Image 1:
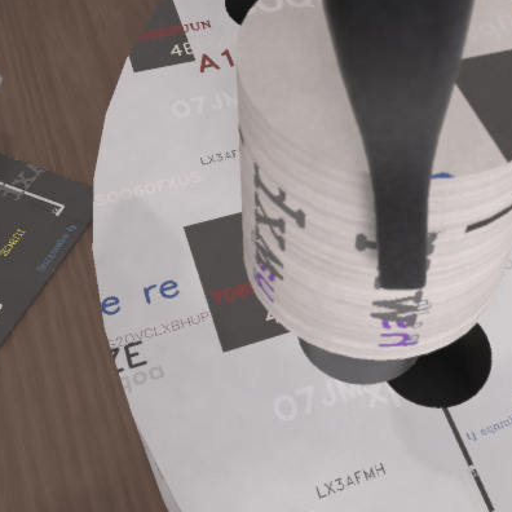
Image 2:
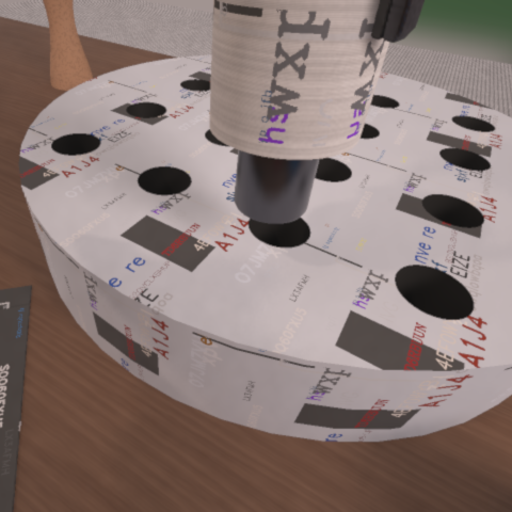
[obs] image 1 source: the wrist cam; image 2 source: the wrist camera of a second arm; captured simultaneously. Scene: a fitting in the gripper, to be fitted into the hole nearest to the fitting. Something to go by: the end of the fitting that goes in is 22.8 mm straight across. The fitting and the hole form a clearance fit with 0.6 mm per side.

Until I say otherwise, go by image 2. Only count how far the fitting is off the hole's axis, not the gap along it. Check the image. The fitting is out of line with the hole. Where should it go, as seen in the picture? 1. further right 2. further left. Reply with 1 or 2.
1

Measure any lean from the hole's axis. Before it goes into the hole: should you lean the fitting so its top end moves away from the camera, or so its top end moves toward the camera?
toward

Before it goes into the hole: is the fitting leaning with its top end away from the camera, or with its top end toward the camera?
away

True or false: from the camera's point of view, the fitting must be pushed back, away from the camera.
True

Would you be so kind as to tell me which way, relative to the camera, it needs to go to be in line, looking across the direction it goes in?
Away from the camera

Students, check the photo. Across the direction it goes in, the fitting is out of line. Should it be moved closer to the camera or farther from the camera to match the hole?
Farther

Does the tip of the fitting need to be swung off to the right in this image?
No.

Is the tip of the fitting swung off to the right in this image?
Yes.
